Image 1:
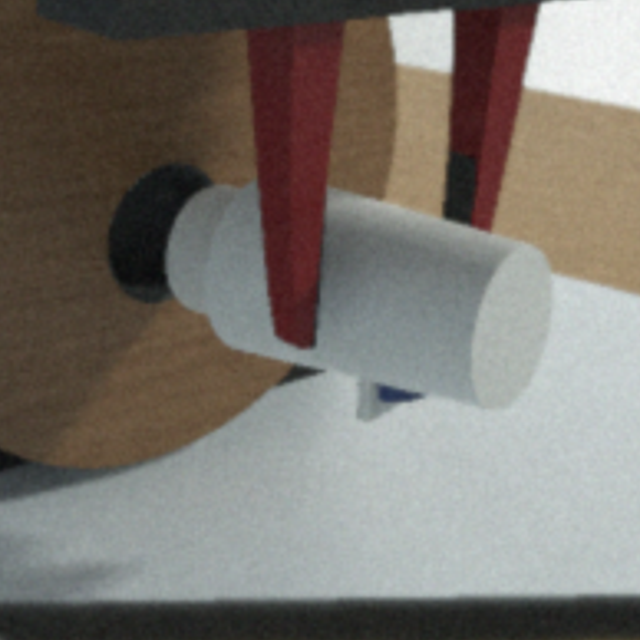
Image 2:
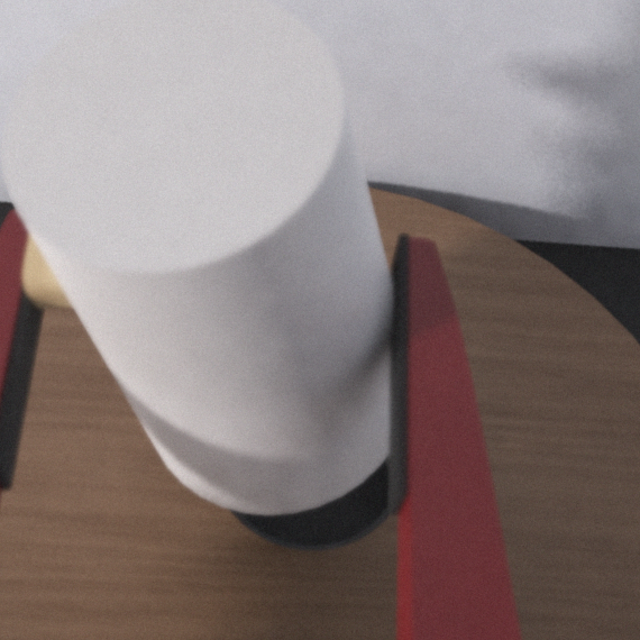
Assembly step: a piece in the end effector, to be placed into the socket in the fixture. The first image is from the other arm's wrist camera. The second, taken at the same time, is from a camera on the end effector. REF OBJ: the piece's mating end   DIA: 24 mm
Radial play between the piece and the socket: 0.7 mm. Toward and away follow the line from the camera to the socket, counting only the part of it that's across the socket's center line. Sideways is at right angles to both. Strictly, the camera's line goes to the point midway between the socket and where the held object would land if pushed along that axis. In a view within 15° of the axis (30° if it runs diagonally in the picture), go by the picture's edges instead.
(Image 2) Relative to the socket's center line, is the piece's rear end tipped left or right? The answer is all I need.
left
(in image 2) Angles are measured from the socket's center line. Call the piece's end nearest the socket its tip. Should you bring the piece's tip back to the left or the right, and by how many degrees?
The left, 11°
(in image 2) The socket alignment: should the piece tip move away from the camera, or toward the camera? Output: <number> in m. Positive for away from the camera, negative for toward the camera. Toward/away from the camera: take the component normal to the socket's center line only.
0.000
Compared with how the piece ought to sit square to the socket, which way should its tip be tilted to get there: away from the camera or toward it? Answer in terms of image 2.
Toward it
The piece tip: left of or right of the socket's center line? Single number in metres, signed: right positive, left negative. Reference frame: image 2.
-0.003
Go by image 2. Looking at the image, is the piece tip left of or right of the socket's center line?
left
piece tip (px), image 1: (207, 246)
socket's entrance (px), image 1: (167, 233)
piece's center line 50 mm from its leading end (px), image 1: (437, 307)
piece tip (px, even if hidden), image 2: (293, 422)
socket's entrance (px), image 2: (310, 453)
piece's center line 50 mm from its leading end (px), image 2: (210, 219)
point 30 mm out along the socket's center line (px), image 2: (328, 356)
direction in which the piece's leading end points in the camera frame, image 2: [0.13, 0.46, 0.88]
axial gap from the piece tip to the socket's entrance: 0.009 m
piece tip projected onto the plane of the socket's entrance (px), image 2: (290, 446)
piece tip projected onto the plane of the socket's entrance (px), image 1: (179, 234)
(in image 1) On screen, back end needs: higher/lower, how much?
Lower, 7°
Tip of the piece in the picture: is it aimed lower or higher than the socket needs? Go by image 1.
lower
